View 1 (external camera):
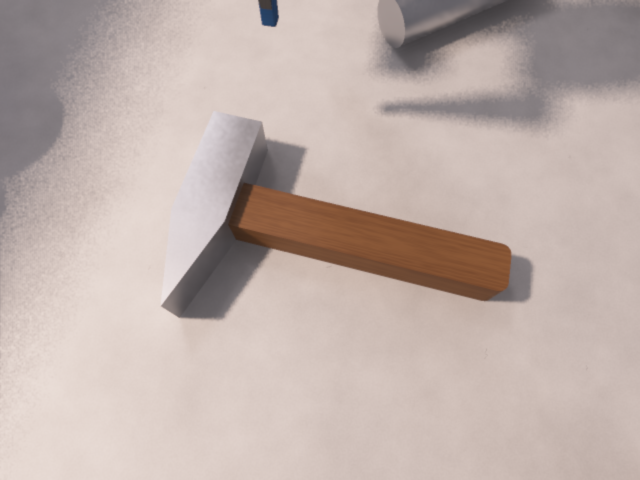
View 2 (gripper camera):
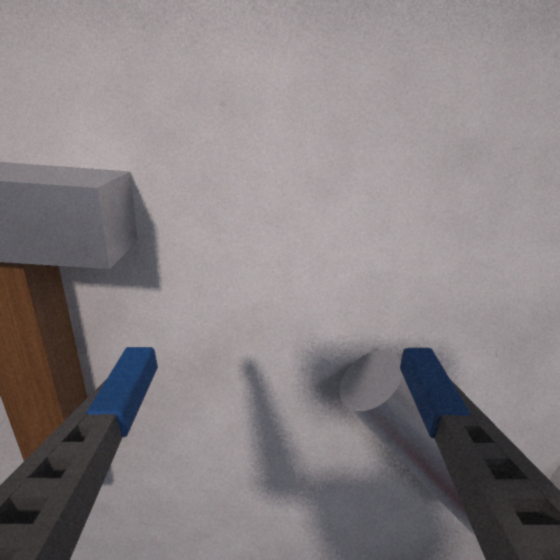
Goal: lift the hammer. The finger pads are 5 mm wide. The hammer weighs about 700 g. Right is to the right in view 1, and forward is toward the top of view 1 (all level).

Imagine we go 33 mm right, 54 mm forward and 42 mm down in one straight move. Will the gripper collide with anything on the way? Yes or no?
No
